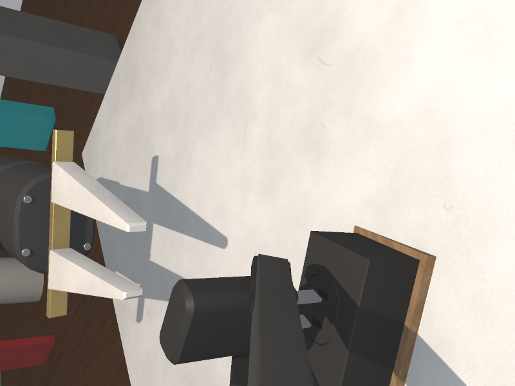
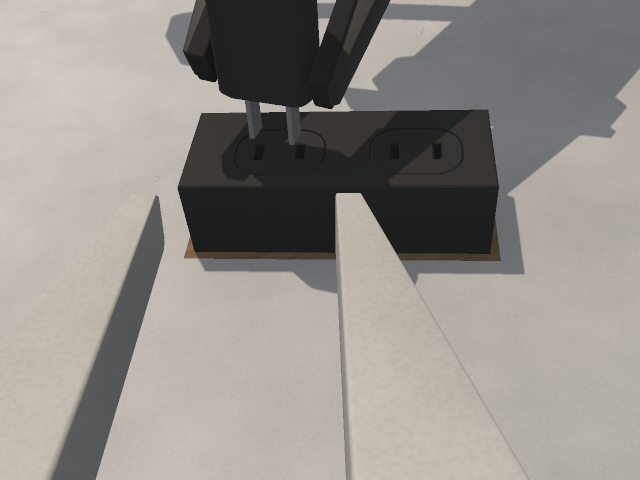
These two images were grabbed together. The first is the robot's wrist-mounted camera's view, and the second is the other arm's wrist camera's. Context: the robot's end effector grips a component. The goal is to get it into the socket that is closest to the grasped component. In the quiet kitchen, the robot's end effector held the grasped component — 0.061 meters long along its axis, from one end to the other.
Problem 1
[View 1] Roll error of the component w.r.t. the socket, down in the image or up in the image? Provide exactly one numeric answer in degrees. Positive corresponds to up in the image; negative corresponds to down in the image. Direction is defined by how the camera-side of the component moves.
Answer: -15

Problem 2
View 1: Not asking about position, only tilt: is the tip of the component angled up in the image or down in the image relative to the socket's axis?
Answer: Up

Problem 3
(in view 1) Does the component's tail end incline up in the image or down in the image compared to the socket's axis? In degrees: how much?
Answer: Down, 2°

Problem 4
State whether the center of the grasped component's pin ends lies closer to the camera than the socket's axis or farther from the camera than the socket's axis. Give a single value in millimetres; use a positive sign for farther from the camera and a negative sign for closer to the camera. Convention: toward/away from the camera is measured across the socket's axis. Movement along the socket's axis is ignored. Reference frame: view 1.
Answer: -1.6

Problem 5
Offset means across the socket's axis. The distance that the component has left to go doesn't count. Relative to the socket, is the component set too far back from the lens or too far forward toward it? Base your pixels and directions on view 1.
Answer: Too far forward toward the lens, 1.6 mm.

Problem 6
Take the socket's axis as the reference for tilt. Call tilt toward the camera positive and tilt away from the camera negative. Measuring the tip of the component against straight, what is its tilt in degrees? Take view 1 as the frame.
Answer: -2°

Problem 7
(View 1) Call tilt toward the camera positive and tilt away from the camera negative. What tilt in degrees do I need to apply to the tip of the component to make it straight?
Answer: +2°
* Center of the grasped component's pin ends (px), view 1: (312, 308)
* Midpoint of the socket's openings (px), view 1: (319, 309)
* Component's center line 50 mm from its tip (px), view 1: (202, 319)
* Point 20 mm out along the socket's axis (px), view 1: (278, 311)
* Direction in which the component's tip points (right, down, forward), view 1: [0.83, 0.05, 0.55]
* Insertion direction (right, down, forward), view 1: [0.85, 0.08, 0.52]
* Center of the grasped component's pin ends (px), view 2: (275, 136)
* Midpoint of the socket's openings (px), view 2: (280, 151)
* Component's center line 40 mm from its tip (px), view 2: (262, 12)
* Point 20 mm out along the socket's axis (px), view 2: (272, 96)
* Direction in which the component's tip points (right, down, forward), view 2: [0.05, 0.74, 0.67]
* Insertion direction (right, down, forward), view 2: [0.07, 0.71, 0.70]
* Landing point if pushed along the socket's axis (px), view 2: (277, 149)
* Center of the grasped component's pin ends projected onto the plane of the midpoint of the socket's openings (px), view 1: (321, 307)
